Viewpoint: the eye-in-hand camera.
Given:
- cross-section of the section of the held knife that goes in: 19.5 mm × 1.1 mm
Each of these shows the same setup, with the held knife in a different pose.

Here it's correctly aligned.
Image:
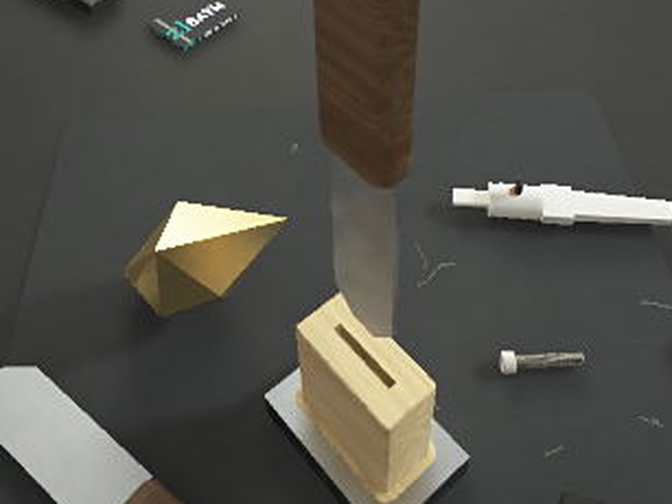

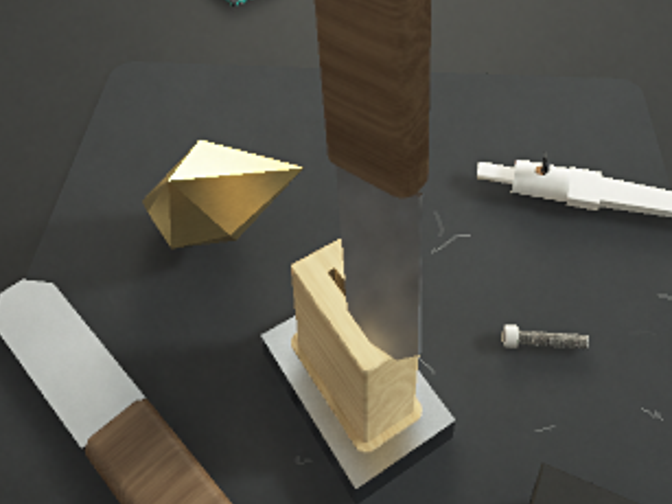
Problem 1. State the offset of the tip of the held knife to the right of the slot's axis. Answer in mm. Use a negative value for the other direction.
7.3
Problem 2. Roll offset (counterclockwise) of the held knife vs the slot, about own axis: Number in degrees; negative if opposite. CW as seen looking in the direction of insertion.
20
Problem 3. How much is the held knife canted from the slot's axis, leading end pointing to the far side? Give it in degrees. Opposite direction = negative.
-3
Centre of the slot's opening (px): [353, 300]

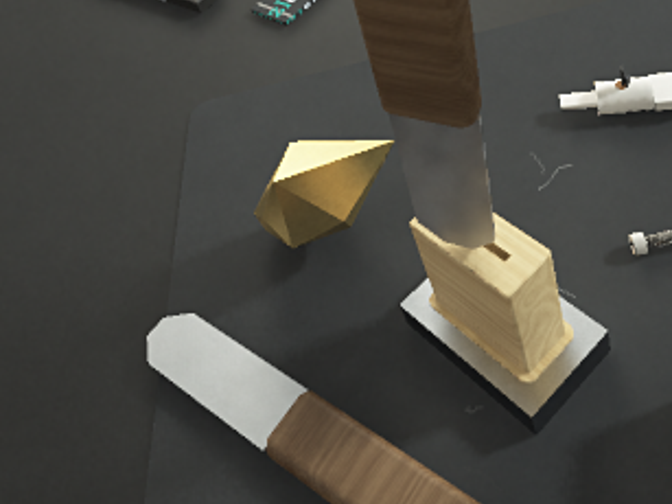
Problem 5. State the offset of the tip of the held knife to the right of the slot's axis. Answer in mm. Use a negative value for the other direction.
-4.9
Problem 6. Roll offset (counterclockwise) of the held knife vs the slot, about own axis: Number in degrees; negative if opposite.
26
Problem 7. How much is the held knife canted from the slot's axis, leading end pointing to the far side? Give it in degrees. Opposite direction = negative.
10
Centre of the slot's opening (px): [477, 236]

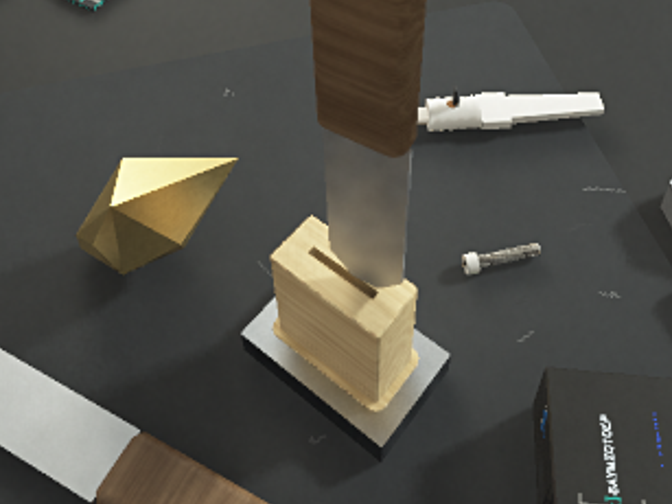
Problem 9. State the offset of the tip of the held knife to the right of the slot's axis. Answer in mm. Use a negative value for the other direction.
5.7
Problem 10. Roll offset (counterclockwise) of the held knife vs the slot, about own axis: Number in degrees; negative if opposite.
9
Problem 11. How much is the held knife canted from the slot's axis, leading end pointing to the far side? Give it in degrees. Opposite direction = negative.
2
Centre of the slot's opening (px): [342, 272]

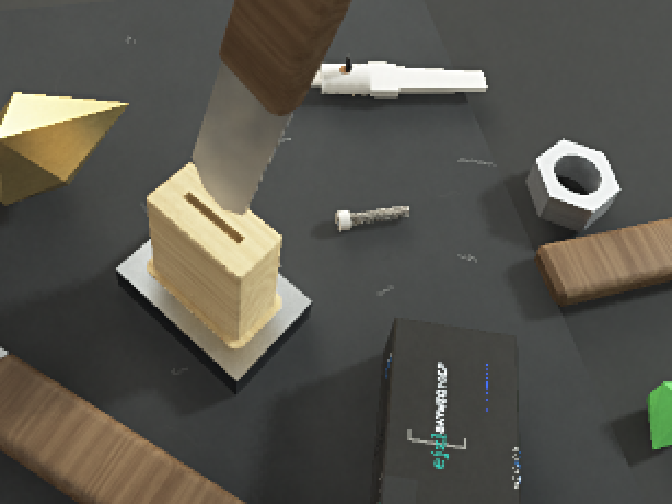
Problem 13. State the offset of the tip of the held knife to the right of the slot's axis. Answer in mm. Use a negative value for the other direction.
0.0
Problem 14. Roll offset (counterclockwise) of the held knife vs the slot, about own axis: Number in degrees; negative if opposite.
-4
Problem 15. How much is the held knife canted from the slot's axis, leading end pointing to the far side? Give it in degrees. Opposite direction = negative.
10
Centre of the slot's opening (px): [213, 217]

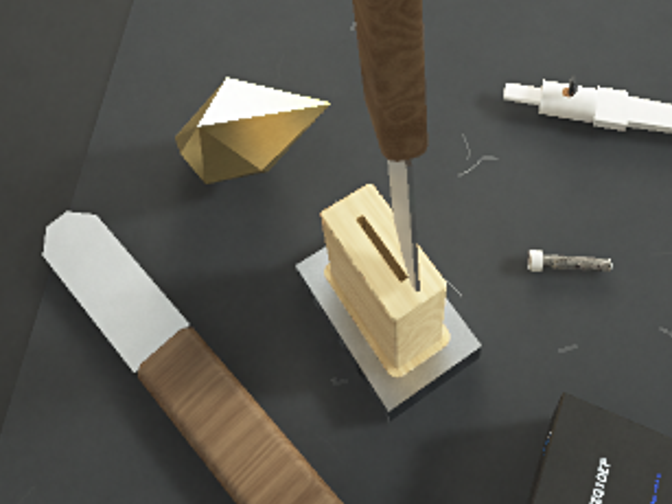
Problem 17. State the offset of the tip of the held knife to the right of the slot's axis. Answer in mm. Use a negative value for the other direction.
6.4
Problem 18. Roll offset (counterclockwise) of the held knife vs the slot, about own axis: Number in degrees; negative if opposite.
-19
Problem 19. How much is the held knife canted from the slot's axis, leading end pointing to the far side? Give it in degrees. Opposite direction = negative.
-4
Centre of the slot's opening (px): [381, 247]

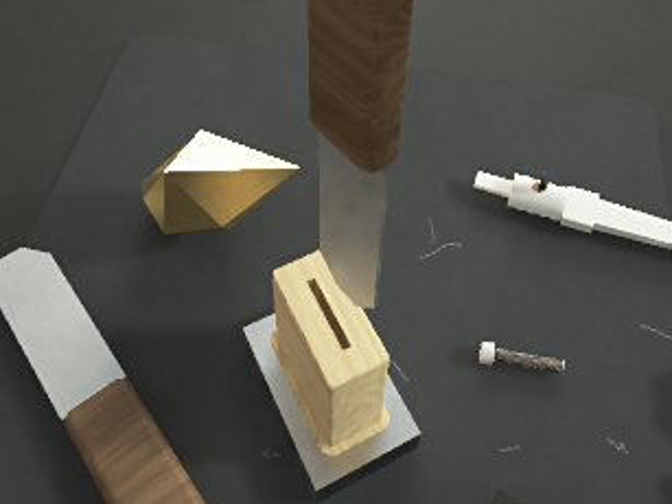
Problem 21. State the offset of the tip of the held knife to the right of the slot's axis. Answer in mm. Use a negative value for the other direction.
4.5
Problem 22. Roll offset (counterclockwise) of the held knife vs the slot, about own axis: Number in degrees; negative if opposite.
13
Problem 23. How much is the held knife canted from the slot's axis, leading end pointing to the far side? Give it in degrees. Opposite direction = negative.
0
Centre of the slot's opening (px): [328, 313]

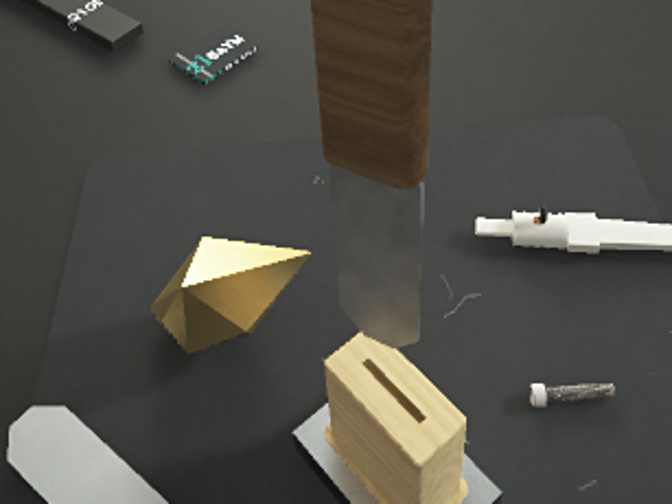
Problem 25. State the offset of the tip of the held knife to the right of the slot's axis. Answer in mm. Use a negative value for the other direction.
-2.9
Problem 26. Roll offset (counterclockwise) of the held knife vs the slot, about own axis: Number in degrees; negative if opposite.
21
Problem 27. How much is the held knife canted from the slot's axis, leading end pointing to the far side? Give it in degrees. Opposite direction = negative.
0
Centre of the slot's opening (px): [393, 389]
